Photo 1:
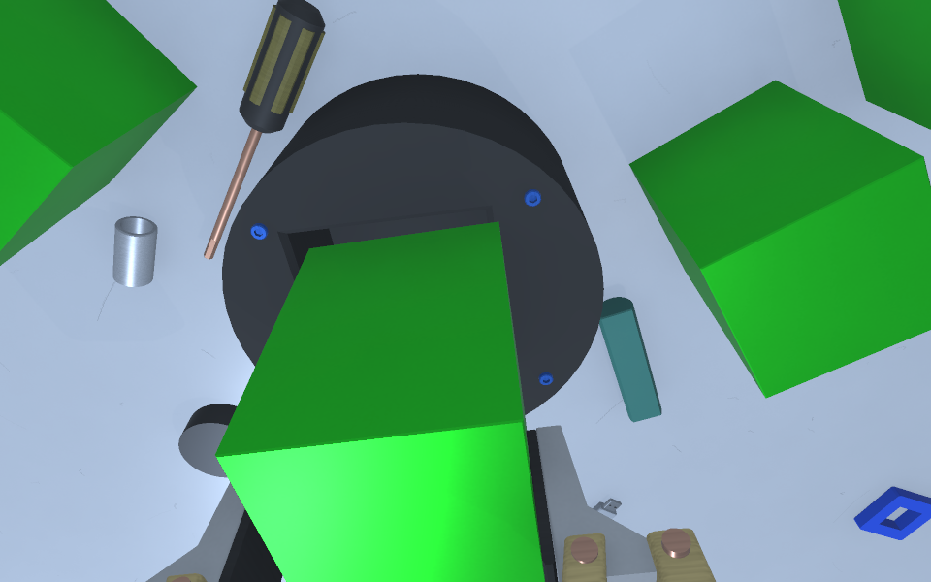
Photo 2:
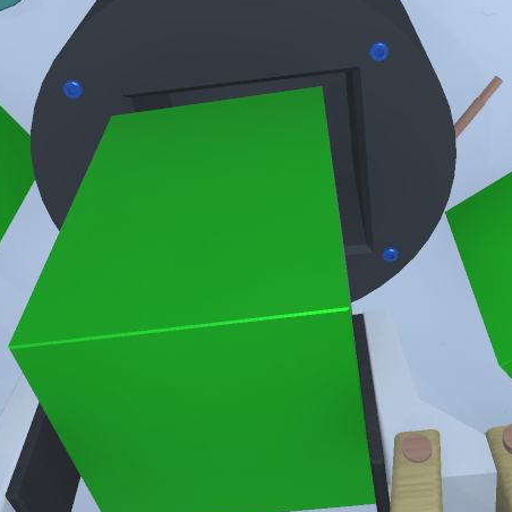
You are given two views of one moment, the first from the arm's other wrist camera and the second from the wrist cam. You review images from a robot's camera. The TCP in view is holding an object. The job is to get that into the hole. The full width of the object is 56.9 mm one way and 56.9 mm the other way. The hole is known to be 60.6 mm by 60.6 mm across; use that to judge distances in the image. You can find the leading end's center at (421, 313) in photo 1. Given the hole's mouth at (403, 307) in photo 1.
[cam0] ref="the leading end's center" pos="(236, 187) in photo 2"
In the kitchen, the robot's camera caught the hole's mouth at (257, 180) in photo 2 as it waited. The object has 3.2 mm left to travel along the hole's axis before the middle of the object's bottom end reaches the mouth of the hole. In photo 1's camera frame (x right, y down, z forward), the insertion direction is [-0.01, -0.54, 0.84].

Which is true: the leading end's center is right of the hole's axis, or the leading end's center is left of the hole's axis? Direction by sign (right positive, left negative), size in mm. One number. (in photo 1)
5.9
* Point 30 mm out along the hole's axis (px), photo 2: (254, 247)
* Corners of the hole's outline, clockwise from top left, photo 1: (285, 236), (485, 212), (505, 369), (335, 386)
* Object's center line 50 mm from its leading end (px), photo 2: (223, 315)
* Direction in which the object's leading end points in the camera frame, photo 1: [-0.01, -0.54, 0.84]
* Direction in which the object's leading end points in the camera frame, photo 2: [-0.01, -0.54, 0.84]
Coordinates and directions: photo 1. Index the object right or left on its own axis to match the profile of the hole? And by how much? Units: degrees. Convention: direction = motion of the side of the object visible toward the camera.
Right, 1°
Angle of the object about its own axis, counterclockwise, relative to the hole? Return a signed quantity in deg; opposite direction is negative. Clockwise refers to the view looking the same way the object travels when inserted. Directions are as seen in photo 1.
1
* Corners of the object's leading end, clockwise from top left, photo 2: (111, 115), (321, 85), (344, 249), (165, 271)
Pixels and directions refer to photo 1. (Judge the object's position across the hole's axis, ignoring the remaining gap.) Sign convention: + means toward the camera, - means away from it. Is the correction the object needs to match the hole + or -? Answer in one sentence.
The correction is -.
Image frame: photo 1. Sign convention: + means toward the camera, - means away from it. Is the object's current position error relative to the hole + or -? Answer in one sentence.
The error is +.
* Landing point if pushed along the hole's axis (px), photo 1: (422, 307)
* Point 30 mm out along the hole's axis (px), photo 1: (394, 367)
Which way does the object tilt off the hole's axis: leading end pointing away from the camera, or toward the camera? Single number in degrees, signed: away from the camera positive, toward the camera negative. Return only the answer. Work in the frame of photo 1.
0
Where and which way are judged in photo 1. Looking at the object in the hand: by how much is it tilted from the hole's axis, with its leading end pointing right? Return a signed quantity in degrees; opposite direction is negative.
0
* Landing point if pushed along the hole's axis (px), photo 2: (236, 180)
